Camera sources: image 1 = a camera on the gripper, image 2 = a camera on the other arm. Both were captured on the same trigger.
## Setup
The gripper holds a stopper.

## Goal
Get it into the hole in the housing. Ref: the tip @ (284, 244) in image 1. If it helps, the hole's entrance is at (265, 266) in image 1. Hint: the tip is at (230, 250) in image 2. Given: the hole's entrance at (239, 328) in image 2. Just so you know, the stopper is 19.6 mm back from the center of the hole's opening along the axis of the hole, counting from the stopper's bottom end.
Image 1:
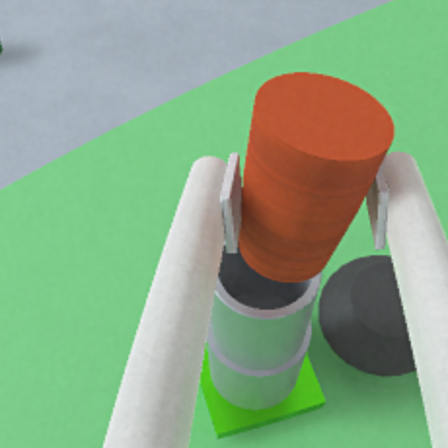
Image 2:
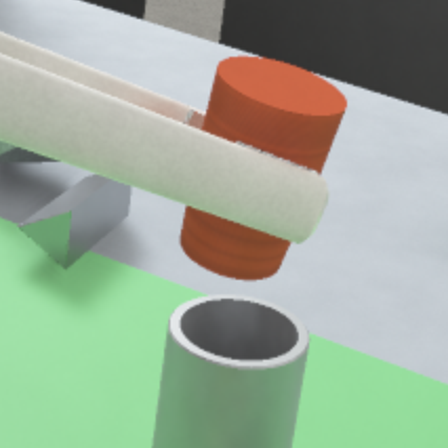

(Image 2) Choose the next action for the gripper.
Tilt the stopper's top 8.3 degrees left and 3.6 degrees away from the camera, pivoting on its tip. Shift the stopper 4 mm right and 5 mm away from the camera. Then push it straight in.
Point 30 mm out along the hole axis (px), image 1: (273, 193)
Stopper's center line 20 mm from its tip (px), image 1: (304, 179)
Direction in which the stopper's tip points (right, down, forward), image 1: [-0.21, 0.72, 0.66]
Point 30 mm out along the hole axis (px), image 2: (259, 195)
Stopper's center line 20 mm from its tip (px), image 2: (258, 162)
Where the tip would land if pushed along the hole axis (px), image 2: (217, 338)
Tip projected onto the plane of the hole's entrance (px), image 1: (277, 287)
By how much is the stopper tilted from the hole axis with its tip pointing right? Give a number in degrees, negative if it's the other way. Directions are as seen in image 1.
-5.9
